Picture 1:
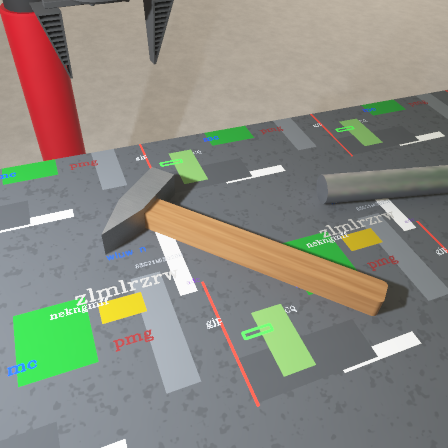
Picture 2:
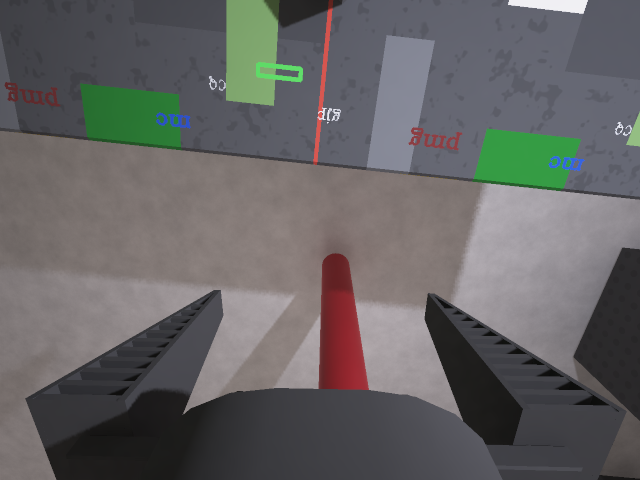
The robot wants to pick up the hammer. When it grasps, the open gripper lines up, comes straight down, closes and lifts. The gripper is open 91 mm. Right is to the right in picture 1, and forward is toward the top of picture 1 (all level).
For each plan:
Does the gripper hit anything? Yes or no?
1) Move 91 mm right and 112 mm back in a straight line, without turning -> No
